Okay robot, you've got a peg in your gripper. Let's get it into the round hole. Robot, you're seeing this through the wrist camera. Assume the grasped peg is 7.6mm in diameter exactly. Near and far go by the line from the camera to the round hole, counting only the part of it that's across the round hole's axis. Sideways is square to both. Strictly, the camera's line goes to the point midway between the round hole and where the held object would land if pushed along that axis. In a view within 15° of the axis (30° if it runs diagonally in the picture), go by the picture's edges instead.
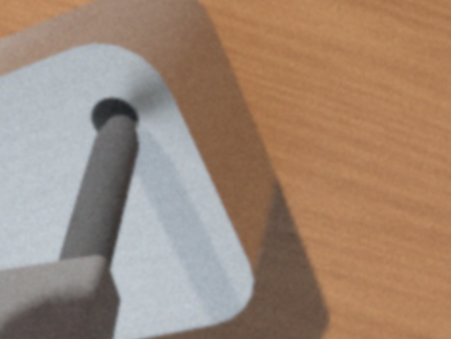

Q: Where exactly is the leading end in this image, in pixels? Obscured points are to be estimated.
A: (121,127)
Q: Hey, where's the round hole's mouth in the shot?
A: (115,120)
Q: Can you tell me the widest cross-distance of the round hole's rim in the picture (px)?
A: 51
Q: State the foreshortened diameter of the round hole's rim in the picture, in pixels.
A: 43
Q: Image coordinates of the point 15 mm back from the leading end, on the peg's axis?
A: (105,187)
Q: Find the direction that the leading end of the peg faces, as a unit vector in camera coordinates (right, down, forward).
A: [0.06, -0.77, 0.64]
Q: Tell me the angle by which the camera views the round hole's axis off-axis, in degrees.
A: 32
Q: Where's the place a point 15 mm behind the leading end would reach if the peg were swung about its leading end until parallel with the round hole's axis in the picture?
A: (93,171)
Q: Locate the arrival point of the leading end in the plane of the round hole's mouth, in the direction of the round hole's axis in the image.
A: (129,115)
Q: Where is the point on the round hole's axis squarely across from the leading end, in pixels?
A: (107,131)
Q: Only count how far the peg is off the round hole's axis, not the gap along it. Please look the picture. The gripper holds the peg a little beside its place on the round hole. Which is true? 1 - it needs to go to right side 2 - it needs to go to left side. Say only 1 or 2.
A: 2
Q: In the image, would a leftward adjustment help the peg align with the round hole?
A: Yes
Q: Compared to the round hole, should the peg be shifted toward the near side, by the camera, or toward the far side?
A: Toward the far side, 2.4 mm.
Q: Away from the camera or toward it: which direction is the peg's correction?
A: Away from the camera.
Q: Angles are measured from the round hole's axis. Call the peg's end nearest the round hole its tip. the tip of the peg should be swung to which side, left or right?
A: right
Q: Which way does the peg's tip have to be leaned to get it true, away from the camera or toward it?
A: Away
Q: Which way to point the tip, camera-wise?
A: Away from the camera.
